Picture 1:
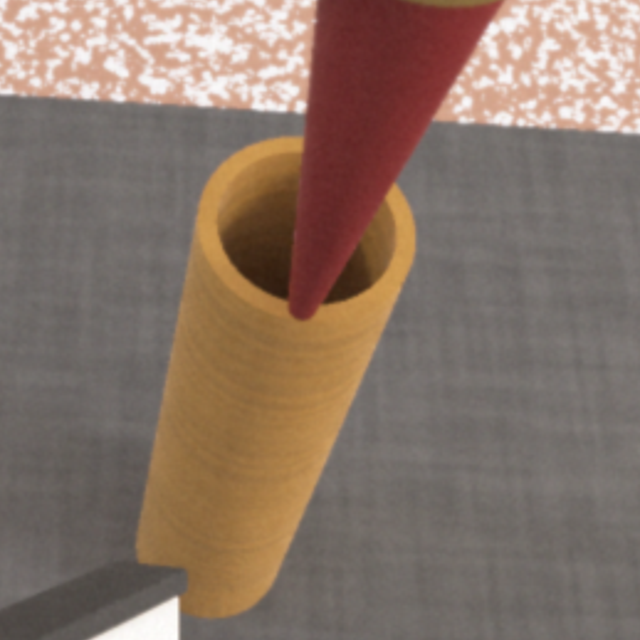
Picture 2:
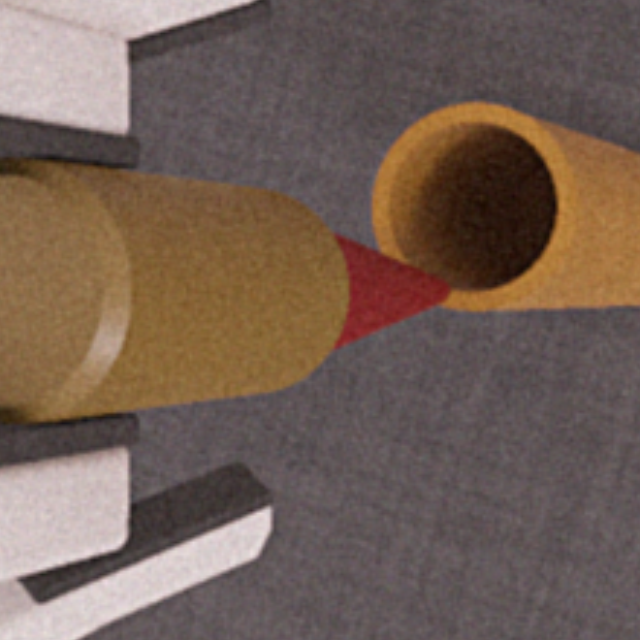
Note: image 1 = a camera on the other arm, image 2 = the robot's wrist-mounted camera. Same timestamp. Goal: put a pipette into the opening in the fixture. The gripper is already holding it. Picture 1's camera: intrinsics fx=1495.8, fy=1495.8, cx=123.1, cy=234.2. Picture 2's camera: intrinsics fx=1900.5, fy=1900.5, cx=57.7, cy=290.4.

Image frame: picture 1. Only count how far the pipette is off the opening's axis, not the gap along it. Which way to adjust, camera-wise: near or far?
Far.
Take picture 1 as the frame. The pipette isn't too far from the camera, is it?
No, it isn't.
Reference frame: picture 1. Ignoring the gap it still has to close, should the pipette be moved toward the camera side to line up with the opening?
No
